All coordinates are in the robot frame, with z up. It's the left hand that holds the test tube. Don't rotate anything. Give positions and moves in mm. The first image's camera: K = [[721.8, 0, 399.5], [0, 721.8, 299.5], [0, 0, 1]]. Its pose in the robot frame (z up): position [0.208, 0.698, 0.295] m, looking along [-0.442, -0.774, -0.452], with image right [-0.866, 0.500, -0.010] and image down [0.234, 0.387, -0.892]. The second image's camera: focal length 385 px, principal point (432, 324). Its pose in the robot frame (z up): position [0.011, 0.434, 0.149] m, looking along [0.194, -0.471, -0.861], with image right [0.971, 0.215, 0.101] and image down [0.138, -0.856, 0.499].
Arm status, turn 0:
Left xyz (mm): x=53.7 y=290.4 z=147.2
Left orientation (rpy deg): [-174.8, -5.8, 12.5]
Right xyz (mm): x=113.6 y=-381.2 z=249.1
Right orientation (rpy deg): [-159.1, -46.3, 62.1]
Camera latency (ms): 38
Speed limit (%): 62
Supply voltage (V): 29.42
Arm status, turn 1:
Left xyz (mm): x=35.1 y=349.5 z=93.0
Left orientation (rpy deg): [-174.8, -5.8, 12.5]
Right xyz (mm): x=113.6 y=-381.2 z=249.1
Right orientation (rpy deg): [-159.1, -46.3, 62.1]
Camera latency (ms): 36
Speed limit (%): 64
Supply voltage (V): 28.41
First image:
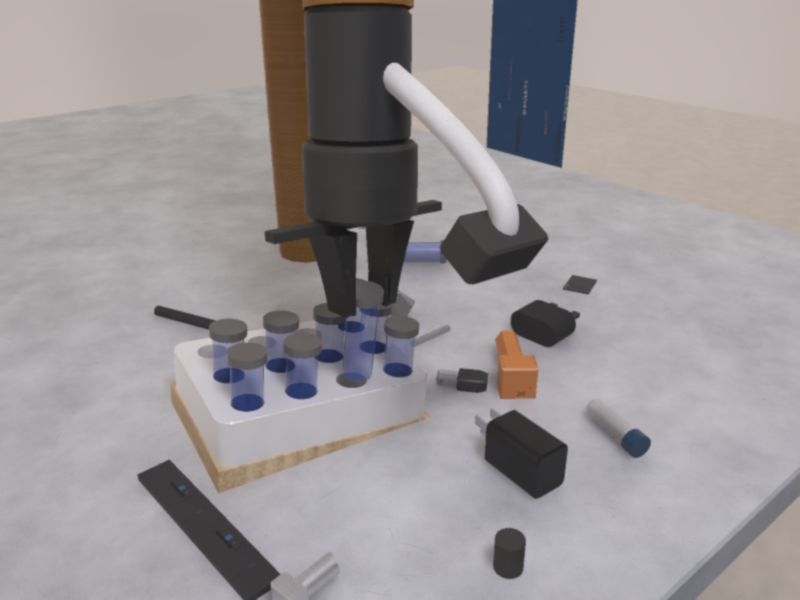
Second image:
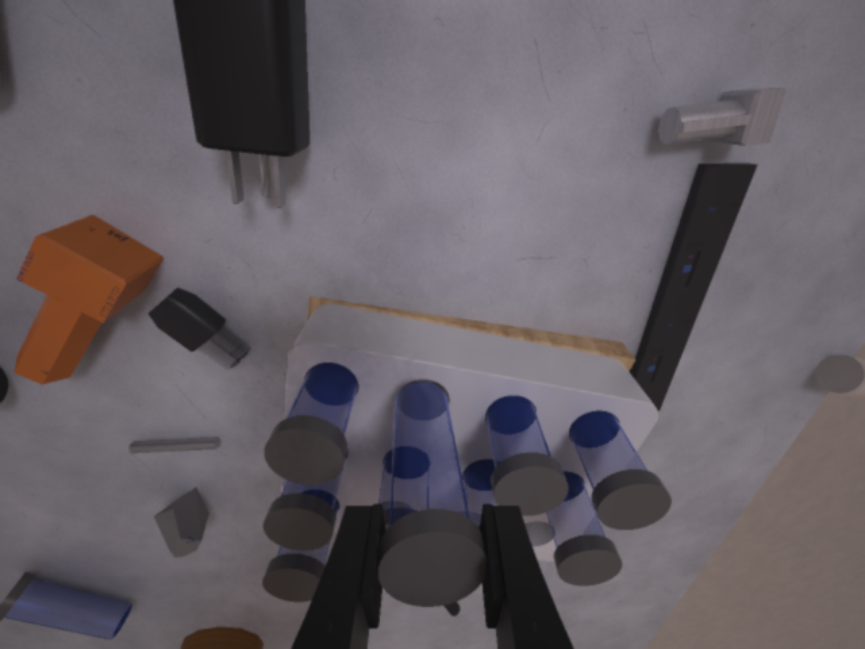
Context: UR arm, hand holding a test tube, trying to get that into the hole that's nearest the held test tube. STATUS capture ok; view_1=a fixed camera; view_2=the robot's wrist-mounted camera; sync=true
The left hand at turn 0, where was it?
x=53.7 y=290.4 z=147.2

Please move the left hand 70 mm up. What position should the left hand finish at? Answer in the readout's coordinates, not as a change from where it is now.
x=35.1 y=349.5 z=163.0

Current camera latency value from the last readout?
36 ms
